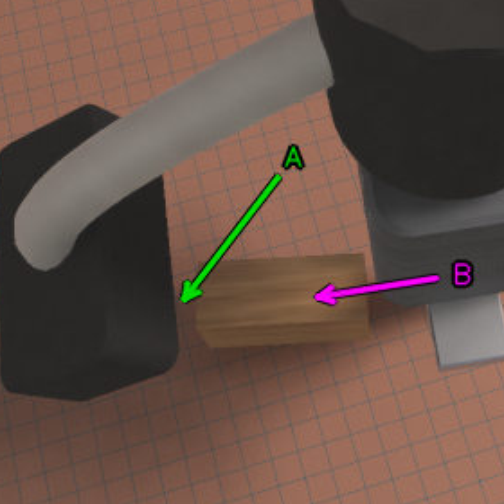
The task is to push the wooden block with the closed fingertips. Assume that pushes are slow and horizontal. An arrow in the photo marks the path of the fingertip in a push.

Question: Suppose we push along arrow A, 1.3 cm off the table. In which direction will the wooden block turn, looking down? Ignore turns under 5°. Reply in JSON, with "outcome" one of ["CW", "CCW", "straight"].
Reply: {"outcome": "CCW"}

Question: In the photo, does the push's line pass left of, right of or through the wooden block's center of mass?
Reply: Left of it

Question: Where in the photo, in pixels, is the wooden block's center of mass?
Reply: [285, 301]

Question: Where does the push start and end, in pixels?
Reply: From [278, 177] to [184, 298]
